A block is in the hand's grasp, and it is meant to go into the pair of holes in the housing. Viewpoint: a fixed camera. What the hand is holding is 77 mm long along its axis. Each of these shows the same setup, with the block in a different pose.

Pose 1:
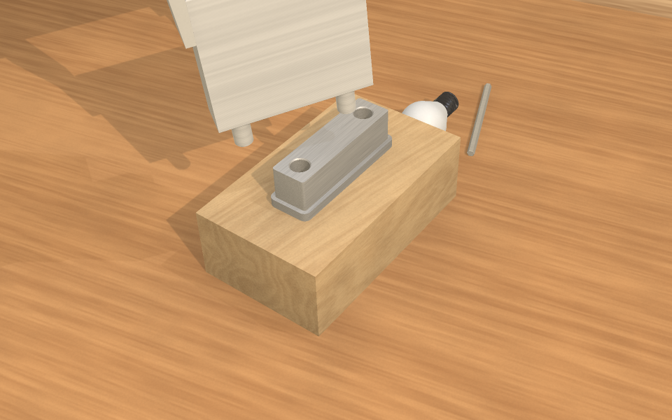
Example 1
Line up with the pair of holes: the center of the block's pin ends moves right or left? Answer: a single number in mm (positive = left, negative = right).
-15.5

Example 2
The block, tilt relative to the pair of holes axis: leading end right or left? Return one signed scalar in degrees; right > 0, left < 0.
4

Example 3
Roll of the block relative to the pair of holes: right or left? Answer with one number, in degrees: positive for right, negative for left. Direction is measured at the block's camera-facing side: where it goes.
-33

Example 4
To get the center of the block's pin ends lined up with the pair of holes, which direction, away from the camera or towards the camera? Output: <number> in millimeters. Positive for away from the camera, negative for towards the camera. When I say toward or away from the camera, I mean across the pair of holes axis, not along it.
7.9

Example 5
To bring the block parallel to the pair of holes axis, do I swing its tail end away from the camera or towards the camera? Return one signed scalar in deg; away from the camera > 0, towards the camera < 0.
4

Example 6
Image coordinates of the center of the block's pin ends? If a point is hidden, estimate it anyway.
(296, 124)

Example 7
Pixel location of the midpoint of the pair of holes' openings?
(332, 138)

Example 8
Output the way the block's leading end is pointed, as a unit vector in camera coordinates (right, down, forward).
[0.10, 0.69, 0.72]

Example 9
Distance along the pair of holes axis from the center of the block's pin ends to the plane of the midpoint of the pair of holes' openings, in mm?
14.1 mm

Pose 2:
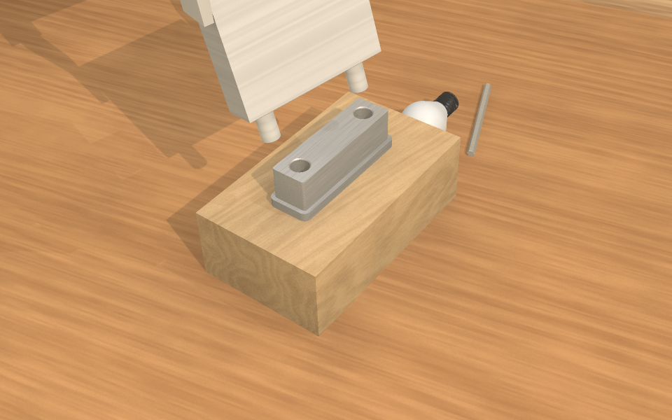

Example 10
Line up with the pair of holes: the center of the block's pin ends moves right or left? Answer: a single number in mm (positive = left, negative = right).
-6.5

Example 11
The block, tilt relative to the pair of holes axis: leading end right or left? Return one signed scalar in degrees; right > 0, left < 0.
12

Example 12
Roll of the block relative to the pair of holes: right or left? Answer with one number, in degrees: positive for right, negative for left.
-16

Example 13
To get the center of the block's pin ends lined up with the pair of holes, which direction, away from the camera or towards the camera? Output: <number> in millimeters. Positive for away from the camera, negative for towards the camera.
8.3

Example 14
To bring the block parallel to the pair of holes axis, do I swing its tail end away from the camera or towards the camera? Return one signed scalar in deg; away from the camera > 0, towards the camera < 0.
-8

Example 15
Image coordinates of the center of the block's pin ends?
(316, 113)

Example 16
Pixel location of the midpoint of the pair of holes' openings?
(332, 138)

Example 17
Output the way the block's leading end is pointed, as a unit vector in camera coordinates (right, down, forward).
[0.24, 0.81, 0.54]

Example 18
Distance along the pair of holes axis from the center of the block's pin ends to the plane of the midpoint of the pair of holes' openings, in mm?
19.7 mm

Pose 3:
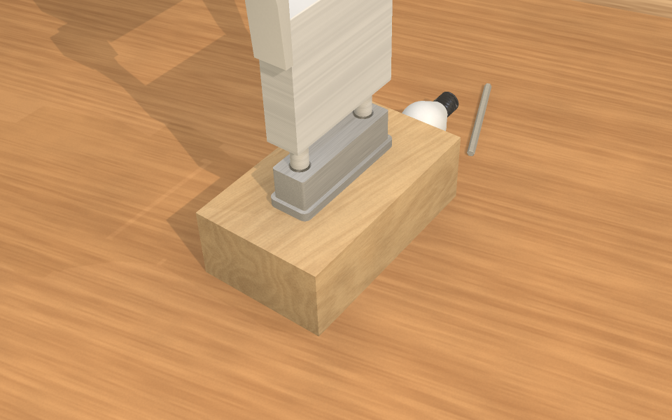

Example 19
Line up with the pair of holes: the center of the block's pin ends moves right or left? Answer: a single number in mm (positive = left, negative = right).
0.0

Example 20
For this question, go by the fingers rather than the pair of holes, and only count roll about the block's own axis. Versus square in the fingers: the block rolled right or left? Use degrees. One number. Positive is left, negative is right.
0

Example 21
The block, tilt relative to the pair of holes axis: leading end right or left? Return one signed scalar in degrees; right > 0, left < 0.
0

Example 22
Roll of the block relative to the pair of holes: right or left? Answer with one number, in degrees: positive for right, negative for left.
0

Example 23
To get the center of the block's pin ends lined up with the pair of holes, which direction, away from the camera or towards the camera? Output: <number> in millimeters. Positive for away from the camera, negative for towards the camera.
0.0

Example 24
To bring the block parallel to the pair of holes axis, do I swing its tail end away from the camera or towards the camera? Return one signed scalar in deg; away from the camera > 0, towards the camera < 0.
0

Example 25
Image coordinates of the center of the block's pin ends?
(332, 137)

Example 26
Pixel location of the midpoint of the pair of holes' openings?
(332, 138)

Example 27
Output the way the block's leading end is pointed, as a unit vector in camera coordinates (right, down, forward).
[0.02, 0.74, 0.67]

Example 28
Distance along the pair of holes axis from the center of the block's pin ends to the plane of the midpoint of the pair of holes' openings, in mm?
0.2 mm

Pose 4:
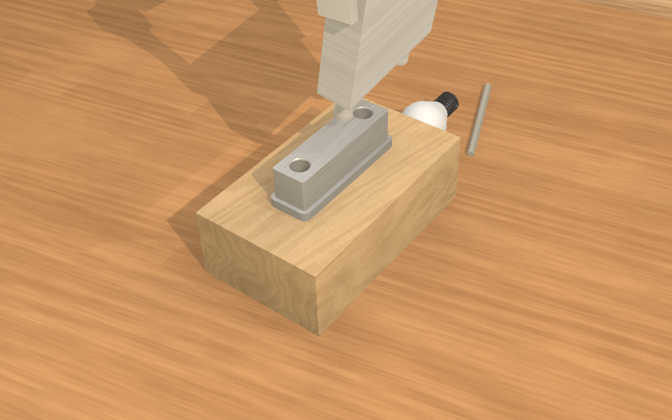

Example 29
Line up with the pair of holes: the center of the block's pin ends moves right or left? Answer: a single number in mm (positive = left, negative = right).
17.8

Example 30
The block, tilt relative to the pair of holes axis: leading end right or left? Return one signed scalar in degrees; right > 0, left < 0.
-7

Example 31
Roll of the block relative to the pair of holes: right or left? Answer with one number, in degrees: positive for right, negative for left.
3

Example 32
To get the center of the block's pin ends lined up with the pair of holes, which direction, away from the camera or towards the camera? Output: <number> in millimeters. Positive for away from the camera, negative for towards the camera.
-20.1

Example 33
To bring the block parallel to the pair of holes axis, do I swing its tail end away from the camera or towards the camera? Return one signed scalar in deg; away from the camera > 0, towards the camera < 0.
9

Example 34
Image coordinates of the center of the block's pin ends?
(371, 86)

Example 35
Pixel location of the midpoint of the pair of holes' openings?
(332, 138)

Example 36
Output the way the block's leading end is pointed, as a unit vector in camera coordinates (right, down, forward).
[-0.10, 0.63, 0.77]

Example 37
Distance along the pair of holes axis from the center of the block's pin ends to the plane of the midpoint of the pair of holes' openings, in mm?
12.9 mm

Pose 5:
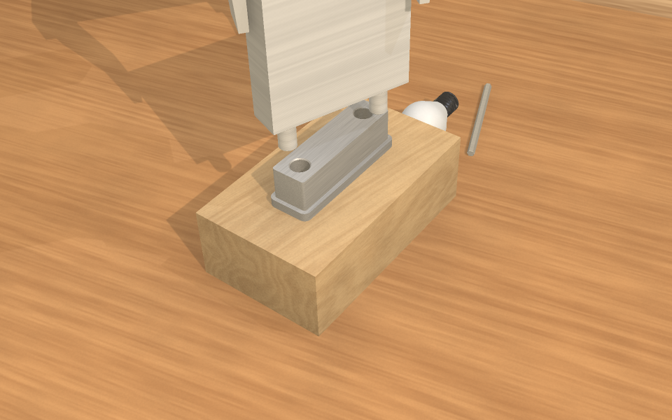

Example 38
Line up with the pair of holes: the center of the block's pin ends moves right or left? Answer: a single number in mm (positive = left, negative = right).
0.8

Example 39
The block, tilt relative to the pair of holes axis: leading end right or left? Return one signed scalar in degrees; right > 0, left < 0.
0

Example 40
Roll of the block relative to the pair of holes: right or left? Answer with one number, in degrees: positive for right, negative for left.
-21

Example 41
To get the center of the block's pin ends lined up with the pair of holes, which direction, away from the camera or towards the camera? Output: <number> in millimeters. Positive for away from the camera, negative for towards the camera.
3.0

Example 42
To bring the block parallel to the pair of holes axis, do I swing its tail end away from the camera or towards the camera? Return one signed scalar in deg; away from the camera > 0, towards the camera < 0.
0

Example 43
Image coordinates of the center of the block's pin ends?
(334, 127)

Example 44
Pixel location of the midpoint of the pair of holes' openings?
(332, 138)

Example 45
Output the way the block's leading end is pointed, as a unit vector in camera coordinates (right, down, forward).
[0.02, 0.74, 0.67]

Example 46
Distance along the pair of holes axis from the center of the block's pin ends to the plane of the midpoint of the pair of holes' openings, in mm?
7.9 mm

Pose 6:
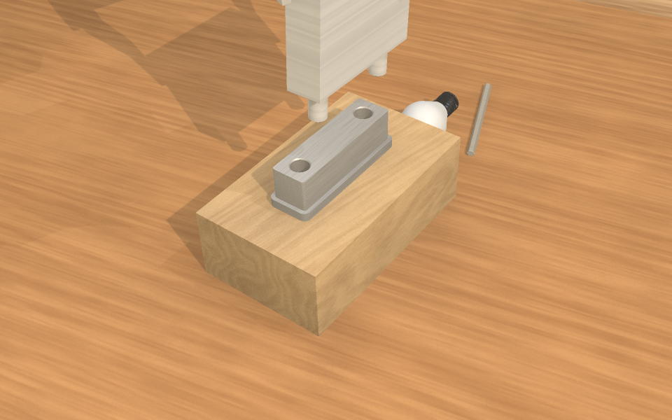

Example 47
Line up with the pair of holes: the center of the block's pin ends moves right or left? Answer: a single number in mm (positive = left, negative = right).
7.6

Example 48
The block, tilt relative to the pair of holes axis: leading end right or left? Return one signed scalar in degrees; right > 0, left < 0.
-2

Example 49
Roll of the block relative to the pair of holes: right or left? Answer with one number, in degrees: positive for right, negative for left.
2

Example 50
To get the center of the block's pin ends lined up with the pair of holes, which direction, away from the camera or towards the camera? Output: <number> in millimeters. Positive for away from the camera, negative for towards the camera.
-8.3

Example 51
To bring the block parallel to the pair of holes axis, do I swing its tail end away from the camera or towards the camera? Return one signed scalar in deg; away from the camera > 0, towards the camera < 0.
-3

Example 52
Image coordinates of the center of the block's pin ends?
(348, 94)

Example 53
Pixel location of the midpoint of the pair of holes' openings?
(332, 138)

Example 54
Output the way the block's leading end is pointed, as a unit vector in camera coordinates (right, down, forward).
[-0.02, 0.78, 0.63]

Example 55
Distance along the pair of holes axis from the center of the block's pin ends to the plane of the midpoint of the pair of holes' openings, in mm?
17.2 mm

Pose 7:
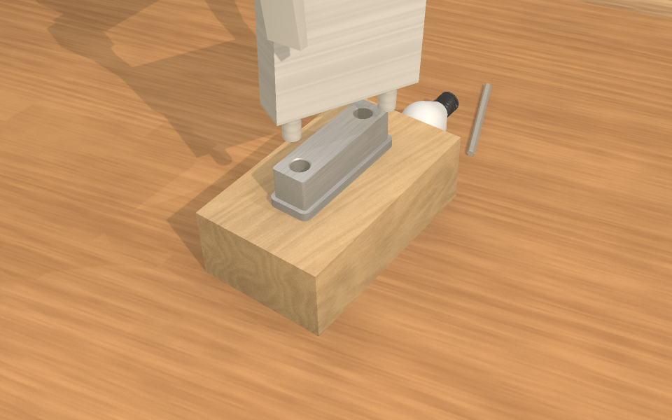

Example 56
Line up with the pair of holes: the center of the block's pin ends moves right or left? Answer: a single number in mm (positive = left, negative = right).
3.5

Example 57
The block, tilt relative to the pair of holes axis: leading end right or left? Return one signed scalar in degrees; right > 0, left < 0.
-2

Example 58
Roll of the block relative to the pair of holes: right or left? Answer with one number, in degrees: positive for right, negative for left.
-25

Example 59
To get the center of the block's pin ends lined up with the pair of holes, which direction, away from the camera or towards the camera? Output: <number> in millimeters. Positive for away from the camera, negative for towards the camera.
2.7

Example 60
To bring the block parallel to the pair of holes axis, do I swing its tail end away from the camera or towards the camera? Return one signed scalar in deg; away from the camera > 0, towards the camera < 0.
2

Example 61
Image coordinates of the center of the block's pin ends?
(340, 121)

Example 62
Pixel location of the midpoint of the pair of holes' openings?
(332, 138)

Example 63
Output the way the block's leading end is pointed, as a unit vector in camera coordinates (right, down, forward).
[-0.02, 0.72, 0.69]

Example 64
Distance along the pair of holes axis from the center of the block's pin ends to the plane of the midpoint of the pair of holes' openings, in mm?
10.7 mm

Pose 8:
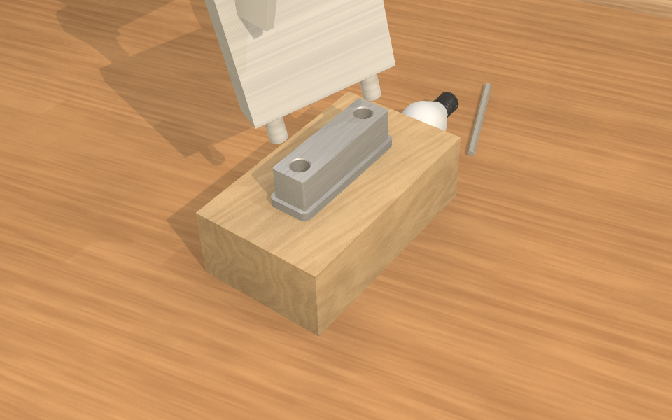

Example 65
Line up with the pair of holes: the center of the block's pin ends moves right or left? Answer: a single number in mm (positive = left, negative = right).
-2.4

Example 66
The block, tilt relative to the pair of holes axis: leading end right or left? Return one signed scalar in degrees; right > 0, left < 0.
10

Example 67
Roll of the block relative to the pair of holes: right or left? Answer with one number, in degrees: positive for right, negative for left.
-27

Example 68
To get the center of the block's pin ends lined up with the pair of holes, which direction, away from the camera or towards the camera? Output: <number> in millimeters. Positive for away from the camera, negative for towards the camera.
-2.3

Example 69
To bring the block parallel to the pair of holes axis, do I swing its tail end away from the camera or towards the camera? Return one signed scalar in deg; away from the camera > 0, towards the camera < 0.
-2

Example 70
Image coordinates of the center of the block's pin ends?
(326, 117)

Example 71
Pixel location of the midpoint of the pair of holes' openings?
(332, 138)

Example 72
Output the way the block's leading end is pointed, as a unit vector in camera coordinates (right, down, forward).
[0.20, 0.75, 0.64]

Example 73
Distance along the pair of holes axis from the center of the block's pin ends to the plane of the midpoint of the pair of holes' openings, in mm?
9.6 mm
